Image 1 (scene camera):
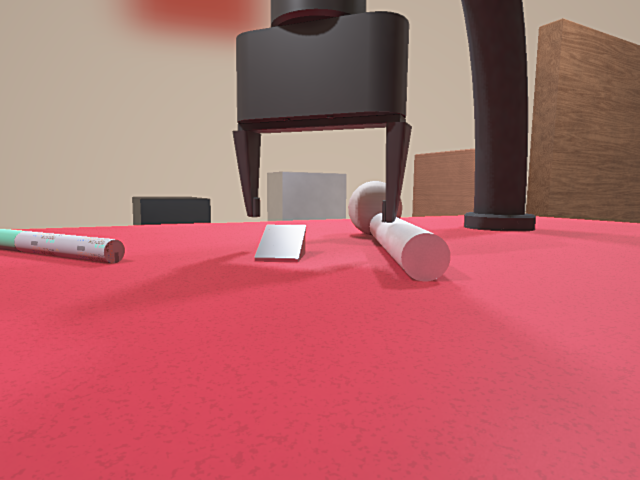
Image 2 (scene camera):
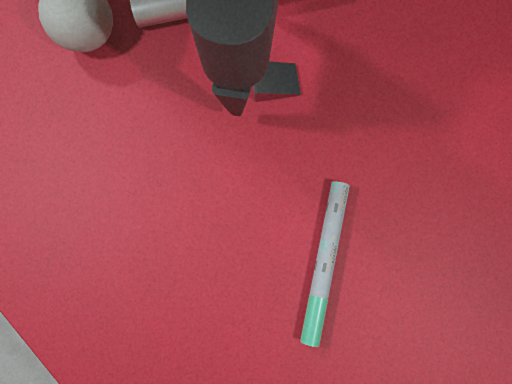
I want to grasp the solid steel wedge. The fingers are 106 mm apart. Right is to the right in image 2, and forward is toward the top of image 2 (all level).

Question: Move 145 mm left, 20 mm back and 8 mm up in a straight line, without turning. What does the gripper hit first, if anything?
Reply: The ball
